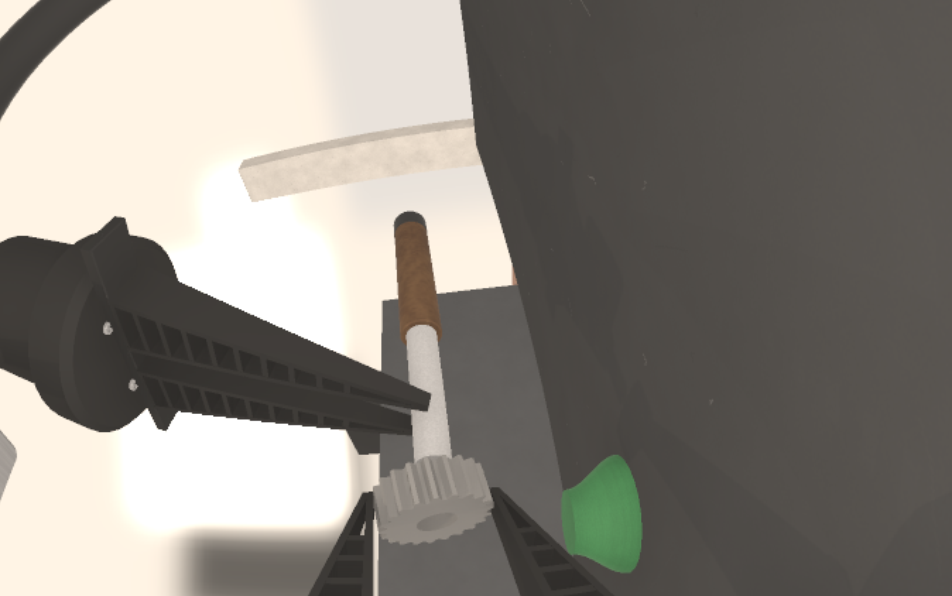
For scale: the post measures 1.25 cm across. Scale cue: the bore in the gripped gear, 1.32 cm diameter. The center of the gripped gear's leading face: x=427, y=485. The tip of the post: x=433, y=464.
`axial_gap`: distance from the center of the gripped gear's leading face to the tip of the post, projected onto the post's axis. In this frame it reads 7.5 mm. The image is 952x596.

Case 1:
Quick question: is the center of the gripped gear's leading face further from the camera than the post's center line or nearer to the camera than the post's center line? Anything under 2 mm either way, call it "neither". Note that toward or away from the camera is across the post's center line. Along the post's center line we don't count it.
neither

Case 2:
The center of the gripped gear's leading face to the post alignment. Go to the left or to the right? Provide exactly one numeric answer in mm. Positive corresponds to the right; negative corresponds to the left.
2
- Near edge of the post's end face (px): x=432, y=455
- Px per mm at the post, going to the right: 3.0
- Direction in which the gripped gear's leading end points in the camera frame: [-0.18, -0.72, 0.67]
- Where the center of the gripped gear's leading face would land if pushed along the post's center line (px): x=426, y=464
